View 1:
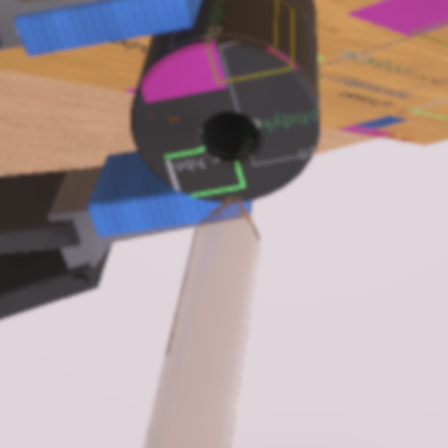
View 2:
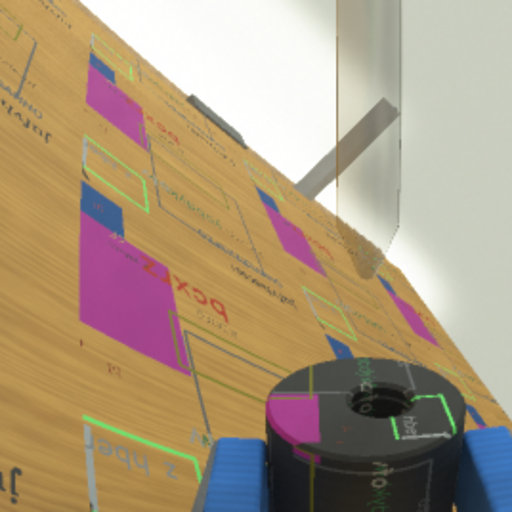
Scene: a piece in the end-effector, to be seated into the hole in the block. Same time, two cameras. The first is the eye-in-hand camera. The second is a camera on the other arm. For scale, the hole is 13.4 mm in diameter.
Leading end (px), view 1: (234, 202)
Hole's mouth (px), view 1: (229, 139)
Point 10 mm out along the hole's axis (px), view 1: (226, 165)
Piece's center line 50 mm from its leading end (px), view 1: (195, 408)
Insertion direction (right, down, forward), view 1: [0.00, -0.44, 0.90]
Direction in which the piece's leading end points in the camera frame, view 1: [0.06, -0.45, 0.89]
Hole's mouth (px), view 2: (380, 399)
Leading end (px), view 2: (366, 276)
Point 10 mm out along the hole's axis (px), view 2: (382, 360)
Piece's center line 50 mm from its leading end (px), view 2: (369, 33)
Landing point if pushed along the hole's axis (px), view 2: (362, 391)
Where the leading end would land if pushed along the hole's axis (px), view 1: (241, 123)
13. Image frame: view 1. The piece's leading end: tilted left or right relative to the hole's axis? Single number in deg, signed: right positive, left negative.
+3
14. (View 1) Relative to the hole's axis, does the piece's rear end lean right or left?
Left
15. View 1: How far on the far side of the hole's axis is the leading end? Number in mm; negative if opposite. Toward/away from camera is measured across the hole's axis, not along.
-4.5
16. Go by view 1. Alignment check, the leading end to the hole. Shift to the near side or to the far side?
Far side
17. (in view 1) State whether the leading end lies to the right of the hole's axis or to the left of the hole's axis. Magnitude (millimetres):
Right, 2.3 mm
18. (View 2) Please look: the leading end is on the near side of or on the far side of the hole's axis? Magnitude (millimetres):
Far side, 3.1 mm
